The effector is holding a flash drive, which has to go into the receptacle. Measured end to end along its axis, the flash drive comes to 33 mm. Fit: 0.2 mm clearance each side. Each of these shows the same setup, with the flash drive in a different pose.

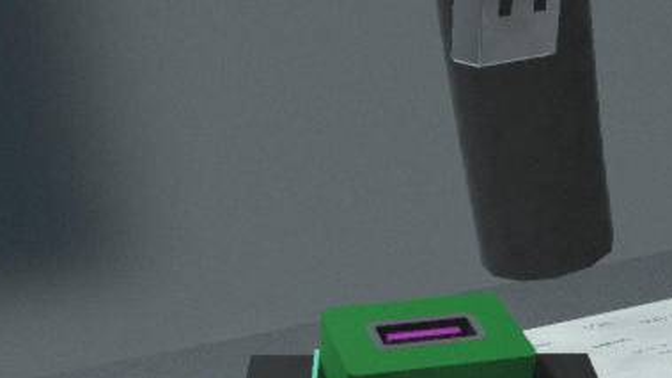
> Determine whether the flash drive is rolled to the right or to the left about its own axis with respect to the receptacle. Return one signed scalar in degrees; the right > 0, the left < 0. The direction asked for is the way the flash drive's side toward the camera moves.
24
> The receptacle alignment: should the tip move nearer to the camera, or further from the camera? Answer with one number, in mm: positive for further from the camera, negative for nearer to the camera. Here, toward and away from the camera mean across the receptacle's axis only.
-2
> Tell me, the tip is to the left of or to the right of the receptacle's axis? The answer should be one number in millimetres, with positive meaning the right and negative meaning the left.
6
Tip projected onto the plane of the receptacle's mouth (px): (477, 328)

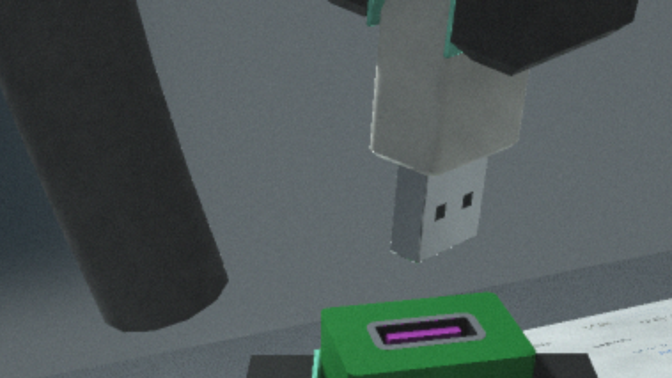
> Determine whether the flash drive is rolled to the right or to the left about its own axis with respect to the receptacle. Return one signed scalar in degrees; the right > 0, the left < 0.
35
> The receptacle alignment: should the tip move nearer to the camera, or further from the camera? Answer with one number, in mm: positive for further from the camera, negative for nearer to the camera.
-2
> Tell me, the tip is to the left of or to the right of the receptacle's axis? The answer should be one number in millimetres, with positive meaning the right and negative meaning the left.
0
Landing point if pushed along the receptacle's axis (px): (428, 322)

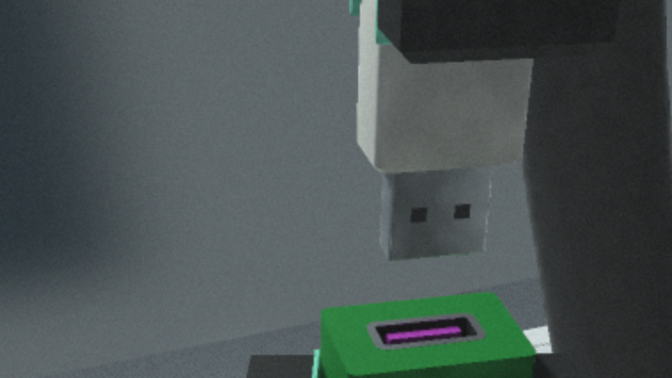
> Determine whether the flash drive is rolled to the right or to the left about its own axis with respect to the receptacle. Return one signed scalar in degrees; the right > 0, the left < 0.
0
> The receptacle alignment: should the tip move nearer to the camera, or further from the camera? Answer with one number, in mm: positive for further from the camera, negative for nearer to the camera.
0
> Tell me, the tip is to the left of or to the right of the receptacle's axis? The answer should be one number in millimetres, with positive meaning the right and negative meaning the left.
0
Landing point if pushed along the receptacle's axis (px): (426, 331)
